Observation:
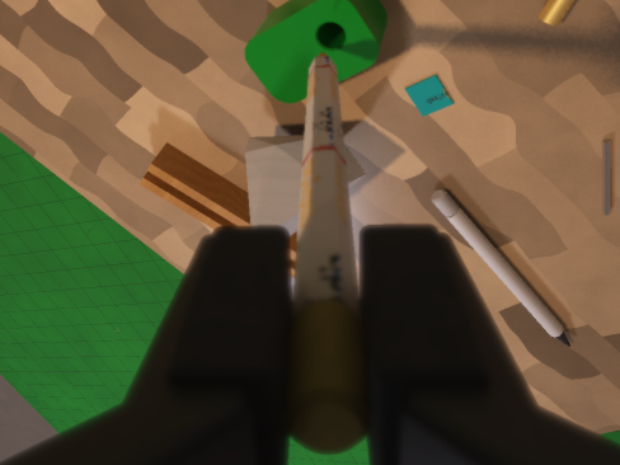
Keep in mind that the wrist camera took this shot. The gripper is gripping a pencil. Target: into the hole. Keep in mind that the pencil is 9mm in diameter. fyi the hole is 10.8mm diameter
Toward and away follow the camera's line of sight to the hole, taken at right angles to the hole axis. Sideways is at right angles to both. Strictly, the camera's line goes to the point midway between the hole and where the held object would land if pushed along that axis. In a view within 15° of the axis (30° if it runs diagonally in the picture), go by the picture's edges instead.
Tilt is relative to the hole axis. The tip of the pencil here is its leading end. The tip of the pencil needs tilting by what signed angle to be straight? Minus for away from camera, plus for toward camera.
+17°

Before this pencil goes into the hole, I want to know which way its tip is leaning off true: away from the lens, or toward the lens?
Away from the lens

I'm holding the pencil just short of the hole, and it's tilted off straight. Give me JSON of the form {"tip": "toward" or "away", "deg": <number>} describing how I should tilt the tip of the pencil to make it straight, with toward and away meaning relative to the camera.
{"tip": "toward", "deg": 17}

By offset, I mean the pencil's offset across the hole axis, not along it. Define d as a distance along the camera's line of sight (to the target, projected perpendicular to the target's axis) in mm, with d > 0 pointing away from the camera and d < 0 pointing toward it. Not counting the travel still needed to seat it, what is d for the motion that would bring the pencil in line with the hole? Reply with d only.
-3

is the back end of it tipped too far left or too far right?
right

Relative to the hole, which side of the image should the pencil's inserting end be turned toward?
Right
